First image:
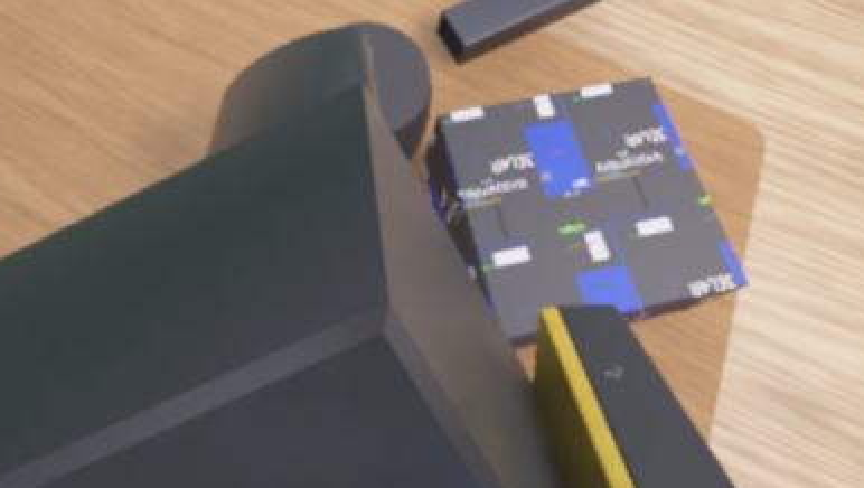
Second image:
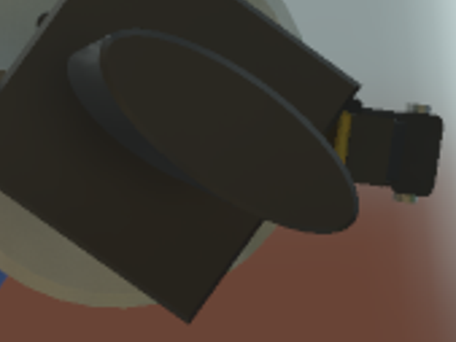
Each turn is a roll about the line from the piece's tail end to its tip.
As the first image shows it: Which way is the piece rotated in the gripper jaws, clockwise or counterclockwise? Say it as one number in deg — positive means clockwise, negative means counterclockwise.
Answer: -28.0
